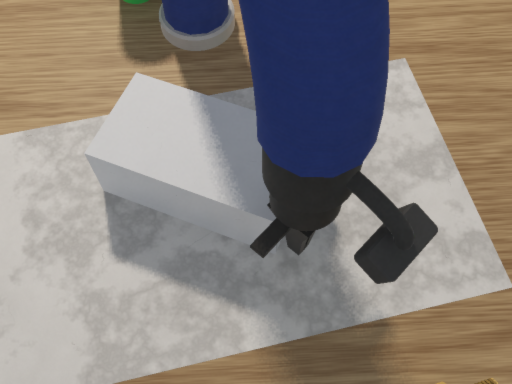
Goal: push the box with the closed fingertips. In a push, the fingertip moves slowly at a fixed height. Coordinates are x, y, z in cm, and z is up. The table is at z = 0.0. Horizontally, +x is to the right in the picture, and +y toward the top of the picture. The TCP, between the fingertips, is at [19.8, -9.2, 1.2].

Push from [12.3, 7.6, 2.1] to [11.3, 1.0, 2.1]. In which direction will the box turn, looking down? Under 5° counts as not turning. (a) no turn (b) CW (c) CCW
a
